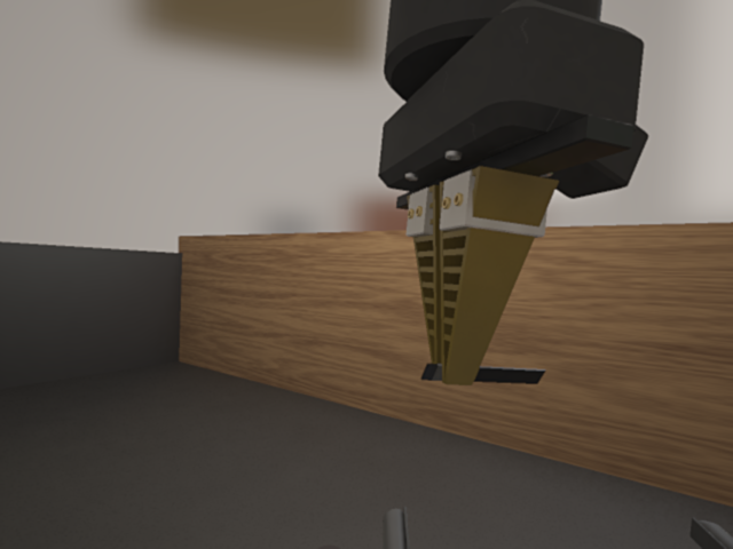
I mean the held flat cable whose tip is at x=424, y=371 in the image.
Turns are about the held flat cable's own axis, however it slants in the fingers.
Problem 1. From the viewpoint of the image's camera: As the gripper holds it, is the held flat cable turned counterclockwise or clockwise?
Clockwise
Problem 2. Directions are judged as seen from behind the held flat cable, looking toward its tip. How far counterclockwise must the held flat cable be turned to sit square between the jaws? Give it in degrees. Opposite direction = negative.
-32
